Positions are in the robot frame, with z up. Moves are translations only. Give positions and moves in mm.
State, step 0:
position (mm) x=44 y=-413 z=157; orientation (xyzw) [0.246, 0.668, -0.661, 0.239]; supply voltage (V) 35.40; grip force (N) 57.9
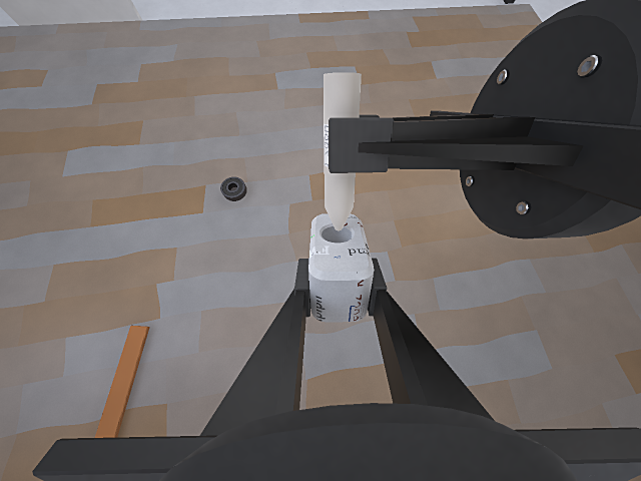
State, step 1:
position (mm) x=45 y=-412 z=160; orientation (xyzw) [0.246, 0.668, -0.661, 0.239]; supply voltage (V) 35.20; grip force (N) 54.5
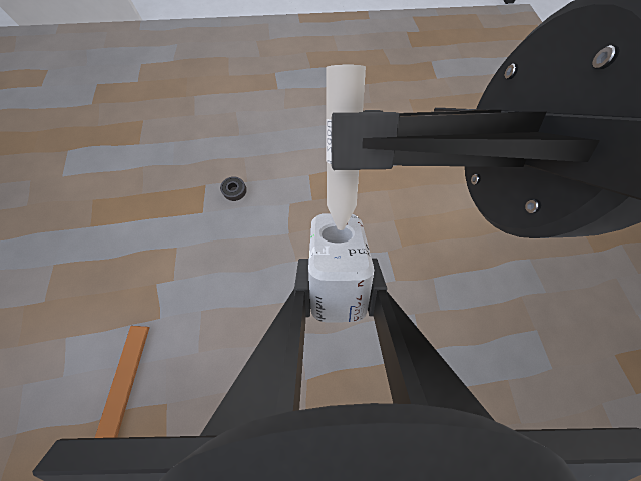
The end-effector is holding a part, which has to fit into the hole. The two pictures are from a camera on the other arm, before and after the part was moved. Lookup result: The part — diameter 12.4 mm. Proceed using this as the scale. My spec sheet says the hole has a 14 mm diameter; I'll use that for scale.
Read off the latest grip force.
54.5 N

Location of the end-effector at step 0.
x=44 y=-413 z=157
